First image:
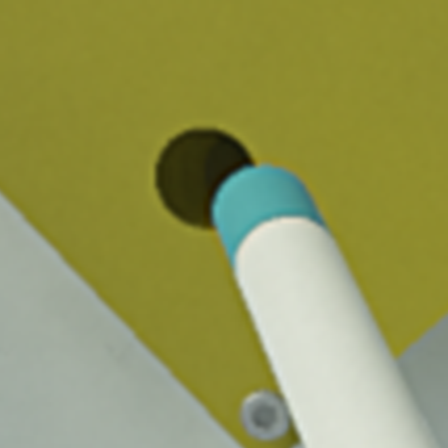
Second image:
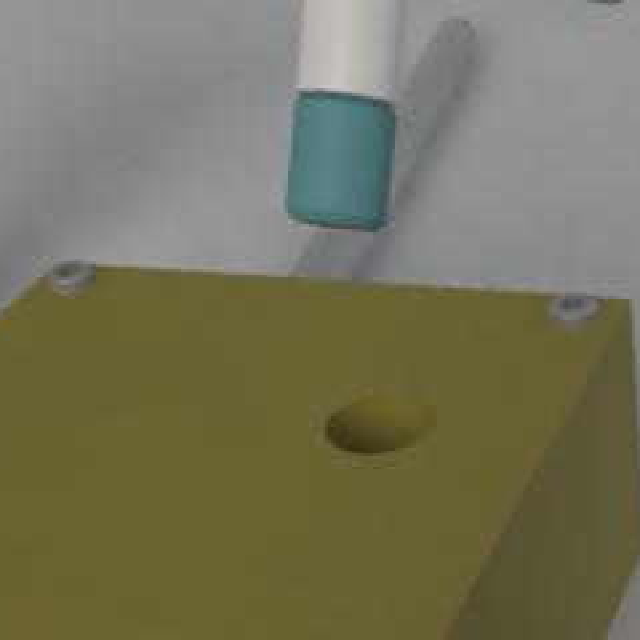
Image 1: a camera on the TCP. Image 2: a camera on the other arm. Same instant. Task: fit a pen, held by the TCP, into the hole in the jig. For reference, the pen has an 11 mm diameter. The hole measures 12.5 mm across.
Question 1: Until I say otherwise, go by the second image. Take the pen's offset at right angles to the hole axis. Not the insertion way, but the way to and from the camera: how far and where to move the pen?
9.6 mm closer to the camera
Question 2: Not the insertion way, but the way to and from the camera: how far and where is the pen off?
9.6 mm too far from the camera
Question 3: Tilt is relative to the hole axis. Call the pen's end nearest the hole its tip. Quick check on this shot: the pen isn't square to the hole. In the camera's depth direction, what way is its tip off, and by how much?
Toward the camera, 28°
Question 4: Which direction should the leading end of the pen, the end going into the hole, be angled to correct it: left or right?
right
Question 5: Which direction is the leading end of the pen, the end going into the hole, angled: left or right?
left
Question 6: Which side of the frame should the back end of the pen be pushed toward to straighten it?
Left
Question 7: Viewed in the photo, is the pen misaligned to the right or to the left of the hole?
Left
